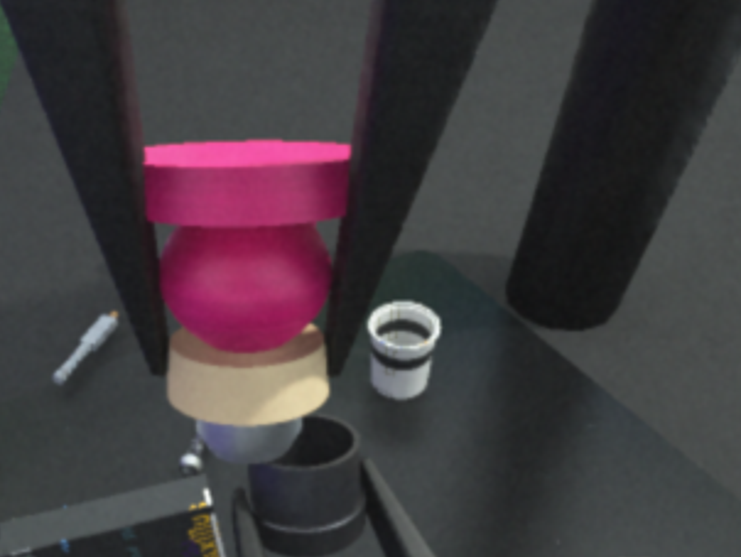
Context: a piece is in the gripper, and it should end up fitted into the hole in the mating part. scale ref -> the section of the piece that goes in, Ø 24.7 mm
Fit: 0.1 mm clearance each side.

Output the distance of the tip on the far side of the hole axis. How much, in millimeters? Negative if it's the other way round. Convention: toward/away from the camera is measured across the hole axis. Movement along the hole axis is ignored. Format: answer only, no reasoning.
-1.6
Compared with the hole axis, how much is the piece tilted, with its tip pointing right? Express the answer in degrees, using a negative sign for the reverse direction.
-3
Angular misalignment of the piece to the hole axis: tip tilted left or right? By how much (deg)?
left, 3°
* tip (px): (249, 442)
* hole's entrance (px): (302, 439)
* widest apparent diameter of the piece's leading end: 81 px
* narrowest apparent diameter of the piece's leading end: 40 px
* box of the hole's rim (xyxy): [251, 415, 354, 467]
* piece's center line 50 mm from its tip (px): (244, 233)
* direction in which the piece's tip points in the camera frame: [0.01, 0.91, 0.42]
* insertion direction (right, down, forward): [0.06, 0.90, 0.44]
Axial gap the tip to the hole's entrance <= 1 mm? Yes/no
yes
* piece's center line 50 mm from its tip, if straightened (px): (233, 234)
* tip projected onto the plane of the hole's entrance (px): (250, 445)
